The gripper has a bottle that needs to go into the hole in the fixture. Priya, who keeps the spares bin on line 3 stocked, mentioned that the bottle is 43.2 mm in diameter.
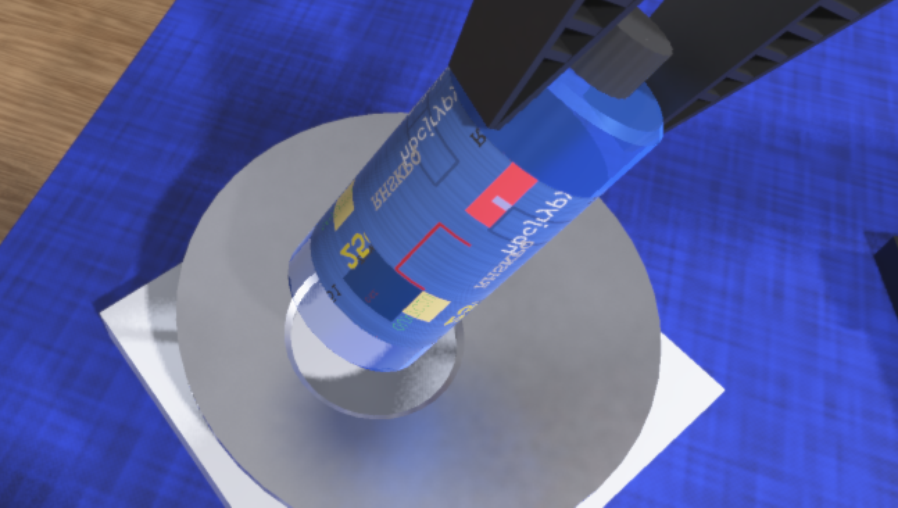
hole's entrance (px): (374, 331)
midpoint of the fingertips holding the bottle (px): (545, 111)
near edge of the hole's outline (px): (365, 411)
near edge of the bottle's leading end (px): (355, 364)
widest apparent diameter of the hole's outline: 168 px
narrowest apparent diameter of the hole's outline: 151 px
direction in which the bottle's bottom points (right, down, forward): [-0.51, 0.64, 0.57]
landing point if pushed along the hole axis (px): (348, 365)

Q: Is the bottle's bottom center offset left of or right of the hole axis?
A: left

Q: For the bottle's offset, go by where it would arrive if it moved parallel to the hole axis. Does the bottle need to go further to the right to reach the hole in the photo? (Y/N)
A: Y

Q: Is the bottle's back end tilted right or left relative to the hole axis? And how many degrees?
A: right, 28.3 degrees

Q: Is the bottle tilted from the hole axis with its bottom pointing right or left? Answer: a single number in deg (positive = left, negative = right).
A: 28.3

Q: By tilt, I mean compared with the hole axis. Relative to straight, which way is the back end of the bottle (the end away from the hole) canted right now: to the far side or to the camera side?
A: Far side

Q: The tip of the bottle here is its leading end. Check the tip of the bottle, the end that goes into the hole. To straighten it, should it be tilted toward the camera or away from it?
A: Away from it

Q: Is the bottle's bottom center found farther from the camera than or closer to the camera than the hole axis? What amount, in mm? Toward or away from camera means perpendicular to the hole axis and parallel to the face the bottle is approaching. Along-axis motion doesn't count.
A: closer, 12 mm

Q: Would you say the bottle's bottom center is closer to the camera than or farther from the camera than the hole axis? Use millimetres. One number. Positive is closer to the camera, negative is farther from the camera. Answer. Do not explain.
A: 12
